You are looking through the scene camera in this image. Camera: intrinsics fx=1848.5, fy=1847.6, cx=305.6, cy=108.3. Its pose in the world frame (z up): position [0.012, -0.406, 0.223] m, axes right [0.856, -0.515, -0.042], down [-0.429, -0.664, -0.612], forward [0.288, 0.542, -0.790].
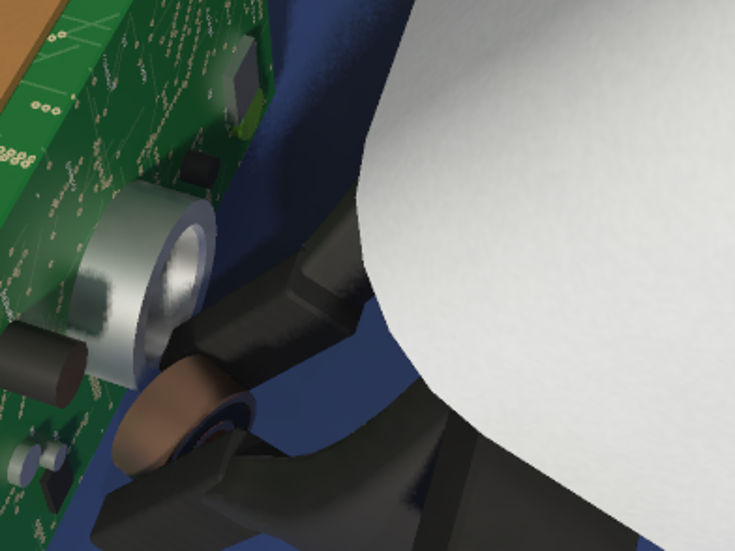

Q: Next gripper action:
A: Tilt the held component's tail end 19.6° up in the image and 9.5° away from the camera, pivoting on its leading end. Move the held component 13.5 mm up in the image and 6.5 mm away from the camera. Then slide it straight in.

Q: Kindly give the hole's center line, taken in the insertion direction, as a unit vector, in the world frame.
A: [-0.61, 0.79, 0.00]

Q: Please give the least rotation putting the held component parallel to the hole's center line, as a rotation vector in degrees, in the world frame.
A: [0, 0, 22]

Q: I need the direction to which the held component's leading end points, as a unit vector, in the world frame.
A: [-0.28, 0.96, 0.01]
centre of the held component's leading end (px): [162, 412]
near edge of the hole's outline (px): [157, 287]
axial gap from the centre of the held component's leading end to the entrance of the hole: 4.9 mm
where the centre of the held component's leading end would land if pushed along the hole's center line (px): [125, 399]
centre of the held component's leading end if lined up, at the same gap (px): [212, 307]
